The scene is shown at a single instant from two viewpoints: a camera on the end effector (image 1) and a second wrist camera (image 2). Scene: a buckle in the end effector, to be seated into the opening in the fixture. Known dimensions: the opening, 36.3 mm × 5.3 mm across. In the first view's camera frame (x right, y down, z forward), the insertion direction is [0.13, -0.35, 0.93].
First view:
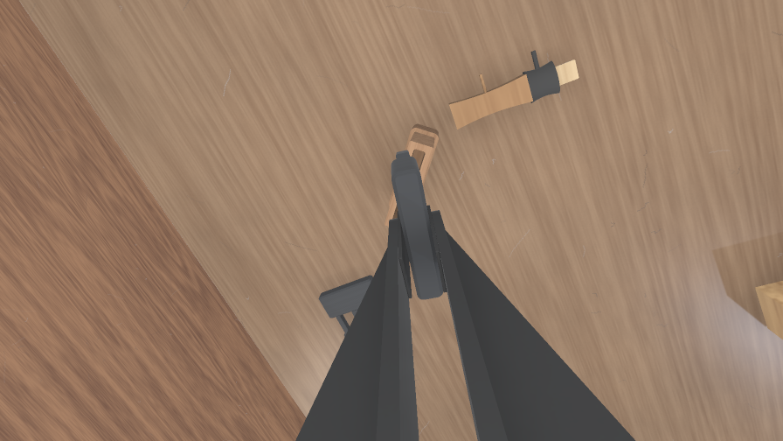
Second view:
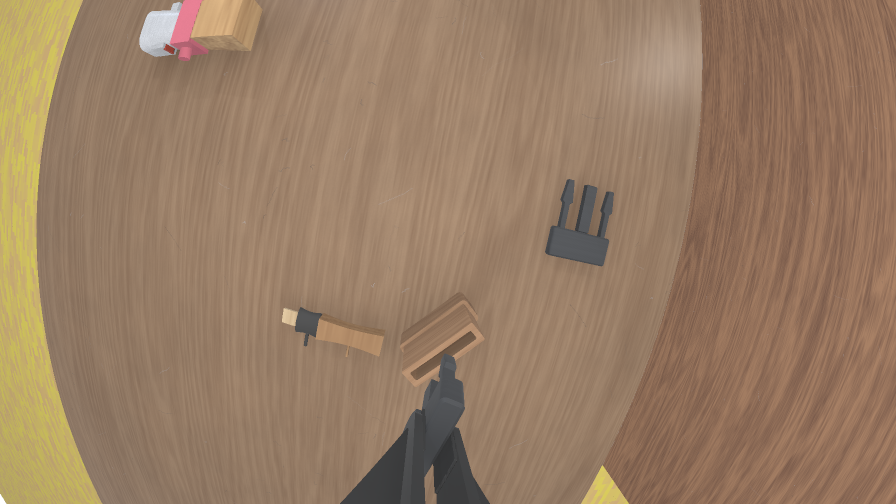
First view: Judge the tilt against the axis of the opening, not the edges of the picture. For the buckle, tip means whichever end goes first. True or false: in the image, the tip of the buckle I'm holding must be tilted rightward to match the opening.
True
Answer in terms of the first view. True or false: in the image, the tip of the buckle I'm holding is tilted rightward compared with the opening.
False
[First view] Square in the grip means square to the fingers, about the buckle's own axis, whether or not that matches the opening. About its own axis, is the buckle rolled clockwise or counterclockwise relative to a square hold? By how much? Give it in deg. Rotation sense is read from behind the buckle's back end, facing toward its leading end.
0.1° counterclockwise
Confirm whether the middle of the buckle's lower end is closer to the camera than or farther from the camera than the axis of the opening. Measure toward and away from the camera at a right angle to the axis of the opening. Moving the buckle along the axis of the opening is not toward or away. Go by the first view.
Closer
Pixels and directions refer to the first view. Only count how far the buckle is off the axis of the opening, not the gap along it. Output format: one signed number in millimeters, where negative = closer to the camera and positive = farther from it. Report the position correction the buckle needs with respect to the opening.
6
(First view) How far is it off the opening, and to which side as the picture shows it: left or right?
1 mm to the right
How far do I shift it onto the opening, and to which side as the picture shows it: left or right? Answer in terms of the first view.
1 mm to the left
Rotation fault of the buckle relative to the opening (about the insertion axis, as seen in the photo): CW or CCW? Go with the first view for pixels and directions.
CCW
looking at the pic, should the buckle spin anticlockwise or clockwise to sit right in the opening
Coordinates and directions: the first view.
clockwise
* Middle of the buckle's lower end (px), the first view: (410, 191)
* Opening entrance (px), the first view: (407, 188)
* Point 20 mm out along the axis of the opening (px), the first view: (403, 201)
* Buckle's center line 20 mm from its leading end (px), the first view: (413, 208)
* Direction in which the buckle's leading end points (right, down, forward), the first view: [-0.01, -0.36, 0.93]
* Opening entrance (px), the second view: (442, 356)
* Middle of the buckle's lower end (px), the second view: (433, 387)
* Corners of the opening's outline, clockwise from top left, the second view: (409, 373), (470, 330), (477, 338), (416, 380)
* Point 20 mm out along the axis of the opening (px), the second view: (446, 376)
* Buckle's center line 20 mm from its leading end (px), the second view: (430, 410)
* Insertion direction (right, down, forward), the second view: [-0.09, -0.15, 0.98]
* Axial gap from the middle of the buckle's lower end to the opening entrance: 24 mm
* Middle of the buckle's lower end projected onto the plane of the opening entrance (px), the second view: (430, 362)
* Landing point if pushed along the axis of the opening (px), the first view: (414, 176)
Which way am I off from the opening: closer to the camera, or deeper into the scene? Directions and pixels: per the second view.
Deeper into the scene.
